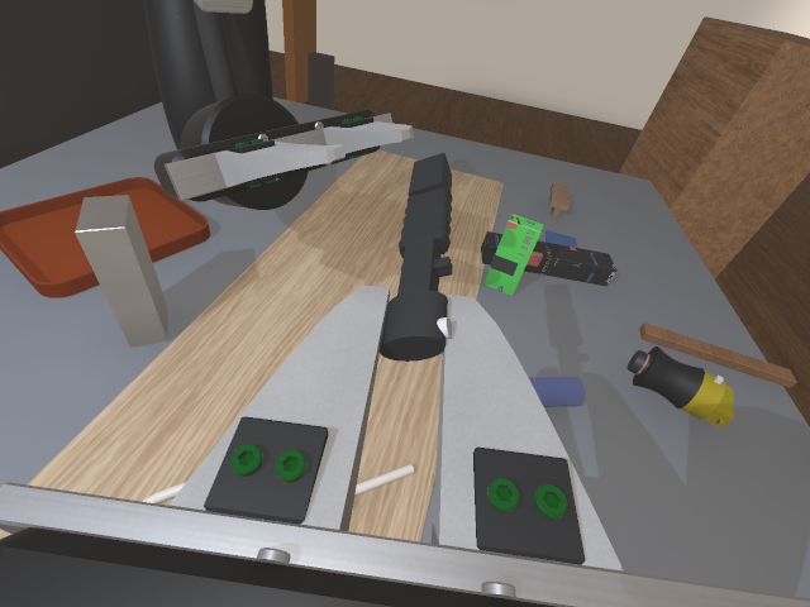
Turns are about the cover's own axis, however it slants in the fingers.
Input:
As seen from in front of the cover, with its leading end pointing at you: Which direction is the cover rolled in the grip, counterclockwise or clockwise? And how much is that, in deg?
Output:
Clockwise, 23.9°

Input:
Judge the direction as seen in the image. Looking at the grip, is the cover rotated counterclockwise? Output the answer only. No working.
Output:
Yes

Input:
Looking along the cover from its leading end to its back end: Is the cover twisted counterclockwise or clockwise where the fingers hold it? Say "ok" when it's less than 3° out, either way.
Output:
Clockwise
